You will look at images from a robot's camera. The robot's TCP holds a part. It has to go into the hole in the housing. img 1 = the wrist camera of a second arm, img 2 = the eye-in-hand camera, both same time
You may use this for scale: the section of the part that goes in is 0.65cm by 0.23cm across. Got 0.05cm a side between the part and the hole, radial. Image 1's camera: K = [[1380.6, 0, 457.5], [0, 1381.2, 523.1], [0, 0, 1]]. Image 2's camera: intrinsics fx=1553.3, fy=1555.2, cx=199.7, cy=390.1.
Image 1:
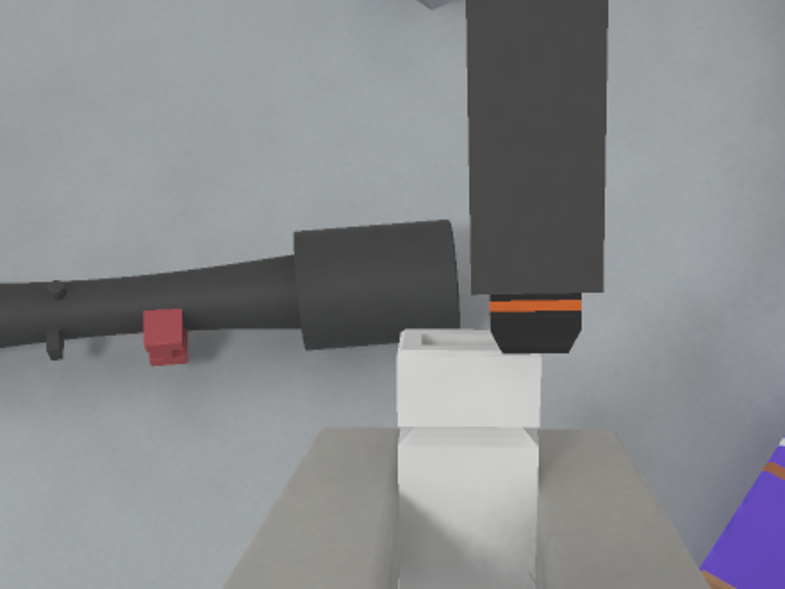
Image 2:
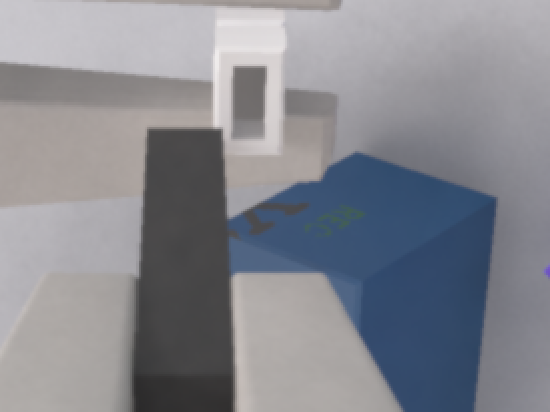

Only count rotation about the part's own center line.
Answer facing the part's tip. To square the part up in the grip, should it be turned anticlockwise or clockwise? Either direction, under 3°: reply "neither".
neither
